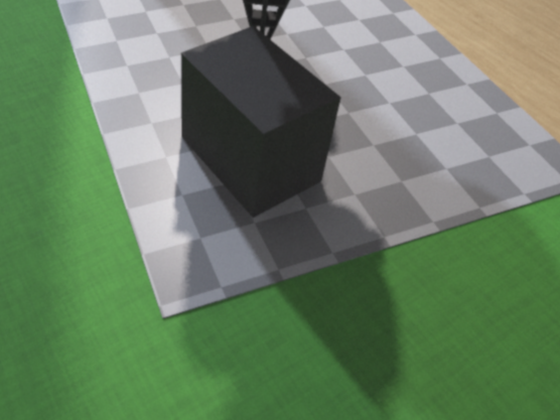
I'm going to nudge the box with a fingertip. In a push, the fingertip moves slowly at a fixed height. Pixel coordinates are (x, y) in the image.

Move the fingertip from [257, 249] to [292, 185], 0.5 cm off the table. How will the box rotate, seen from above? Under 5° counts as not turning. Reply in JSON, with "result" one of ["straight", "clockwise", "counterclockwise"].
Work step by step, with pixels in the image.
In the image, it goes mostly up.
The center of mass is at [253, 118]. Projected to the push's height, it's at [249, 153].
The push's line passes right of the center of mass.
Pushing up, right of the center of mass, turns it counterclockwise.
Answer: {"result": "counterclockwise"}
